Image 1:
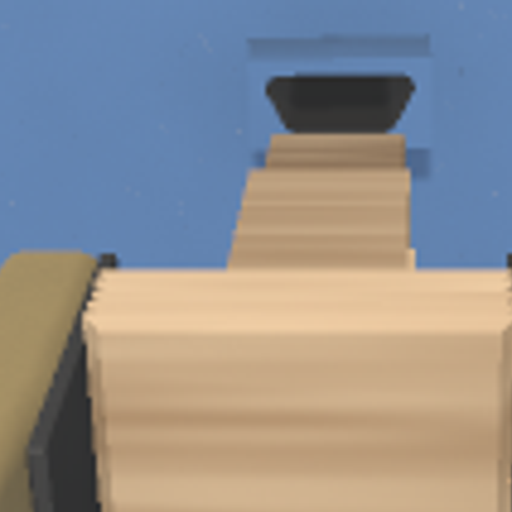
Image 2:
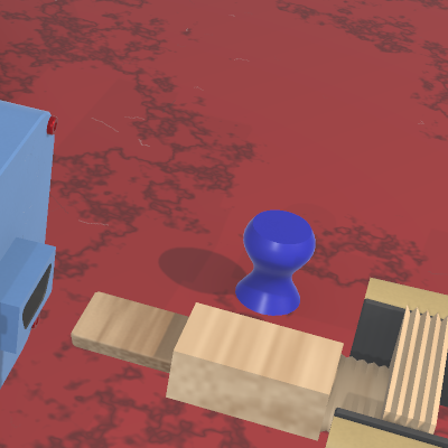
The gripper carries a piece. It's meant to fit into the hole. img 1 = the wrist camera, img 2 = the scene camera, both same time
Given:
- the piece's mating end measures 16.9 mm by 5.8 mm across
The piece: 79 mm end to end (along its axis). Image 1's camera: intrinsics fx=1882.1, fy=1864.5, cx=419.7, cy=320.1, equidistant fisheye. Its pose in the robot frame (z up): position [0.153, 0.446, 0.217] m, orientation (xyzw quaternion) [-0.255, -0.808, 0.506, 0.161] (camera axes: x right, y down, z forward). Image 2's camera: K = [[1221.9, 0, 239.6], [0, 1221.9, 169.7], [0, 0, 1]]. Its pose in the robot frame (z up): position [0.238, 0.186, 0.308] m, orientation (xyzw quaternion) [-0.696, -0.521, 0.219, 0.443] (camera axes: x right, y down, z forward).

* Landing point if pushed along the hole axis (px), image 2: (35, 309)
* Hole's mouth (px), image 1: (340, 104)
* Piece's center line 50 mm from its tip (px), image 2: (297, 381)
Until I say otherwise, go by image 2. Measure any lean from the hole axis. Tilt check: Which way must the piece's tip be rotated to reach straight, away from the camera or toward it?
The tip must be rotated 2° toward the camera.
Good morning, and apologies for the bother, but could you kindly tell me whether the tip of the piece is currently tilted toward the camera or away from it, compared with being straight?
Away
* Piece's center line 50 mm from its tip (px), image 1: (318, 323)
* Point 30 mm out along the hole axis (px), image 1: (341, 188)
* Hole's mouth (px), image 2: (36, 299)
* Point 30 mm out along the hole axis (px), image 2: (165, 331)
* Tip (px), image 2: (82, 321)
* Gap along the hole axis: 11.2 mm
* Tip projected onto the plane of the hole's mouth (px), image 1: (338, 123)
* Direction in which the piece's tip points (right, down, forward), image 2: [-0.96, -0.25, 0.13]
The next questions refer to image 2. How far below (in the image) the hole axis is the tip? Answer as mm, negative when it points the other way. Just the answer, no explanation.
2.2
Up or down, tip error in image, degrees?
Up 2°
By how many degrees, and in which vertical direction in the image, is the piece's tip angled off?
2° up
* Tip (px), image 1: (338, 153)
